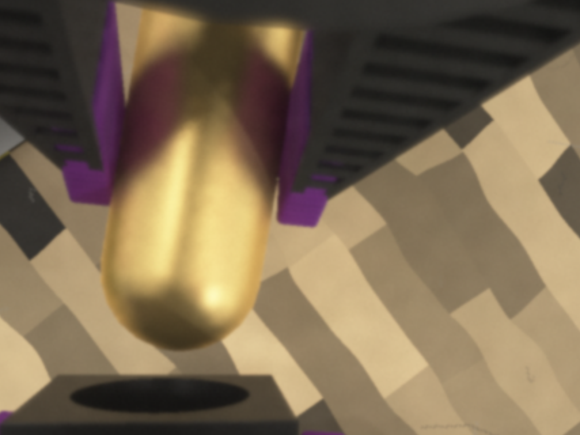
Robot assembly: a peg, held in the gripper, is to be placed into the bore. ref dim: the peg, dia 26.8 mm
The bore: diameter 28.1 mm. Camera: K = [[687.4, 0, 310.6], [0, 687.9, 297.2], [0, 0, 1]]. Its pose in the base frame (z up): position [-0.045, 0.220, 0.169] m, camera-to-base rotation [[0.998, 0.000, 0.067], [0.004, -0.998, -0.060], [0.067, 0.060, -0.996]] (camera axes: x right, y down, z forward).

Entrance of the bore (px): (162,393)
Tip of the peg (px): (169,348)
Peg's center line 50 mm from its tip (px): (218,57)
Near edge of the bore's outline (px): (161,413)
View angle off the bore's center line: 79°
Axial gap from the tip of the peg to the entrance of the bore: 6 mm
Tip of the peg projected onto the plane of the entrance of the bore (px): (169,383)
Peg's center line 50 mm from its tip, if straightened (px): (174,50)
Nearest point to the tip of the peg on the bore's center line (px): (162,355)
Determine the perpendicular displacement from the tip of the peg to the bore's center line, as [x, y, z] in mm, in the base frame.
[0.0, 0.0, 8.3]
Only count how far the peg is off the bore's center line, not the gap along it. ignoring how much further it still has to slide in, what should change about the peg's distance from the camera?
make it closer
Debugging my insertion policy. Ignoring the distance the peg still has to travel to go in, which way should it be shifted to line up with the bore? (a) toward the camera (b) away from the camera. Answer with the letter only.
a
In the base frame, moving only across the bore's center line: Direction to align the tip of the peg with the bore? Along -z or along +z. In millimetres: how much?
+z, 8 mm
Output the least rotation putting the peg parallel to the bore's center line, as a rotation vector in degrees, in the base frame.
[1, 0, 8]
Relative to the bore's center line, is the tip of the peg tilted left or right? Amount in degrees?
Left, 8°
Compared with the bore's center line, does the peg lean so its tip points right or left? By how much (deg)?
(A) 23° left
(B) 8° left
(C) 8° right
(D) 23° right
B
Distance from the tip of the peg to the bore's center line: 8 mm
